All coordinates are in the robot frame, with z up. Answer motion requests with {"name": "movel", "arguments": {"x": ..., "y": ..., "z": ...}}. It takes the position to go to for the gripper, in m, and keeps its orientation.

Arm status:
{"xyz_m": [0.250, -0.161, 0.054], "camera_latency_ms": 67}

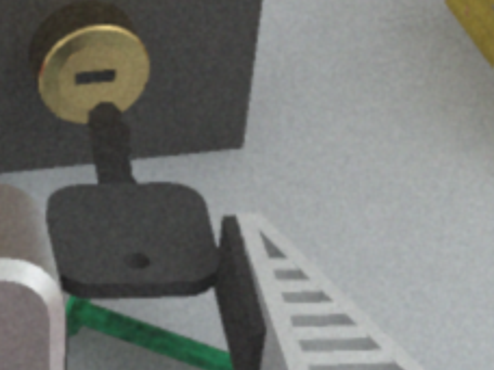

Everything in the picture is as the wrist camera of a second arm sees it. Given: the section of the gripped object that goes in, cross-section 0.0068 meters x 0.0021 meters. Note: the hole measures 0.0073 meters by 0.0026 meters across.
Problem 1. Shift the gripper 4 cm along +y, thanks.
{"name": "movel", "arguments": {"x": 0.250, "y": -0.121, "z": 0.054}}
